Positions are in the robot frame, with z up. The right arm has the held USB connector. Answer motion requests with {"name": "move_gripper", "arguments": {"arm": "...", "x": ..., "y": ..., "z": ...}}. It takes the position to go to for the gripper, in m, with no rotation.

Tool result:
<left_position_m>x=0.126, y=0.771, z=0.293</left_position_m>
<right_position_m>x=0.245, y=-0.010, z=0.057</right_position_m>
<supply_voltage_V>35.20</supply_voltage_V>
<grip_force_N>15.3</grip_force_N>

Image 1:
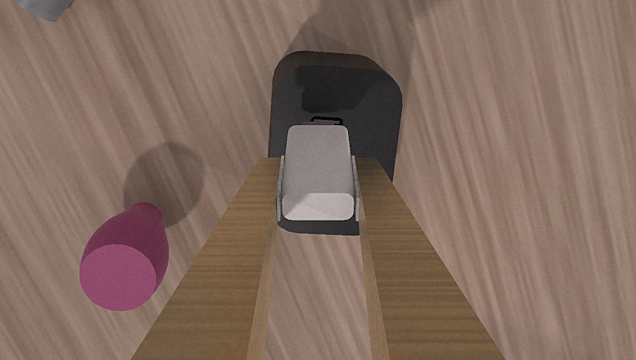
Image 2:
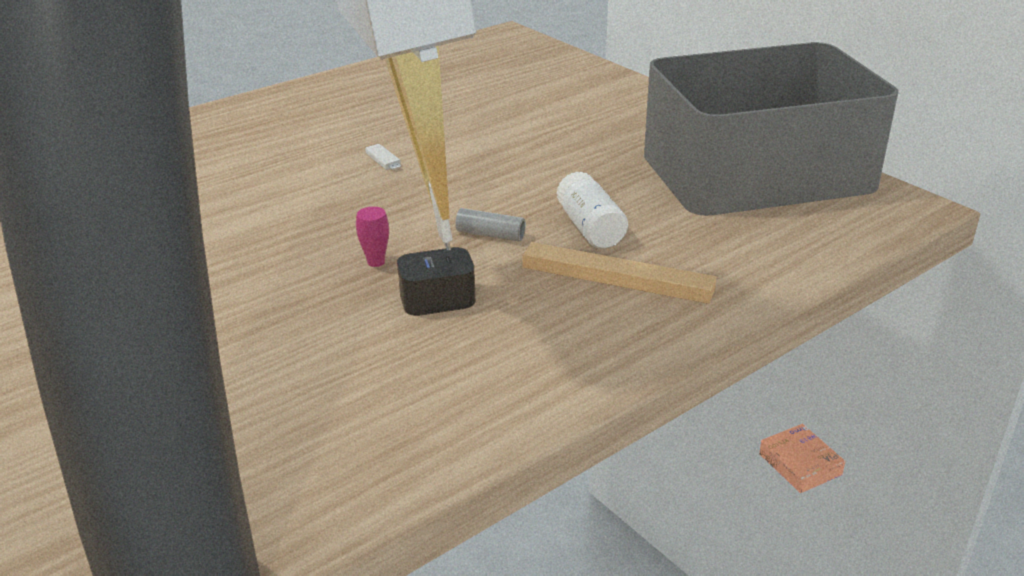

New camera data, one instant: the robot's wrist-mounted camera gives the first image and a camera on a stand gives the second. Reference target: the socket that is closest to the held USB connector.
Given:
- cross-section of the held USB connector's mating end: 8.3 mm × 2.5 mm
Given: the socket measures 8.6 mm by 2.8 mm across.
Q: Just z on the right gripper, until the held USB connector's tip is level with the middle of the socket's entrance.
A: {"name": "move_gripper", "arguments": {"arm": "right", "x": 0.245, "y": -0.010, "z": 0.050}}
